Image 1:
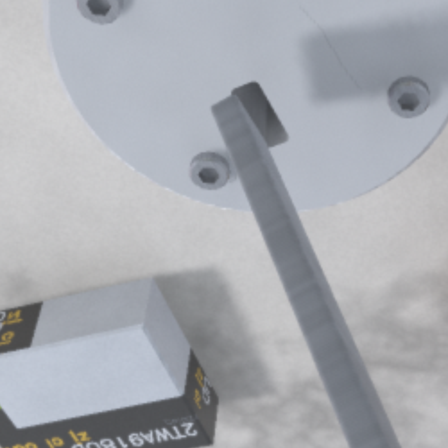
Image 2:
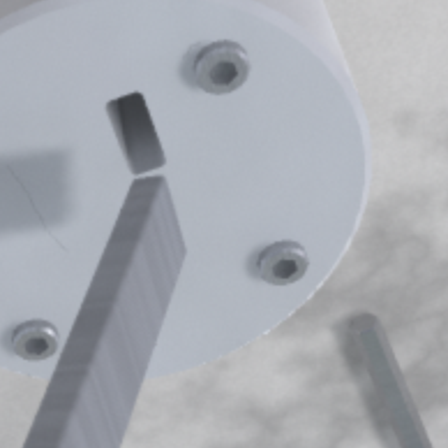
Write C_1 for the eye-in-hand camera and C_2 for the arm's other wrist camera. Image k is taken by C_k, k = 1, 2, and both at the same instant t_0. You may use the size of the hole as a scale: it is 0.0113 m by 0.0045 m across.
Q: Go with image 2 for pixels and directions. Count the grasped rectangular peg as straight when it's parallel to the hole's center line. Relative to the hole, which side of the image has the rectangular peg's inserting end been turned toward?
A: Right

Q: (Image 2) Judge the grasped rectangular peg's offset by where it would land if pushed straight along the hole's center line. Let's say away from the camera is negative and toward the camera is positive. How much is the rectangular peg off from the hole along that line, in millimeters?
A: -5.1 mm

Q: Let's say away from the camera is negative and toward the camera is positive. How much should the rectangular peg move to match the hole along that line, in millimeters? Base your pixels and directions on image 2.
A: +5.1 mm

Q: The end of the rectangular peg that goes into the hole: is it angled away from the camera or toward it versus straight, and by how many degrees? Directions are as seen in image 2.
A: Away from the camera, 10°

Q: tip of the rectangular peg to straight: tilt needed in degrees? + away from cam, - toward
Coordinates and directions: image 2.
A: -10°

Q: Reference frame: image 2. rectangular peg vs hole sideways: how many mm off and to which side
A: 0.7 mm, right

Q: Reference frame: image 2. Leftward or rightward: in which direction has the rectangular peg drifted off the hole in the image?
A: Rightward
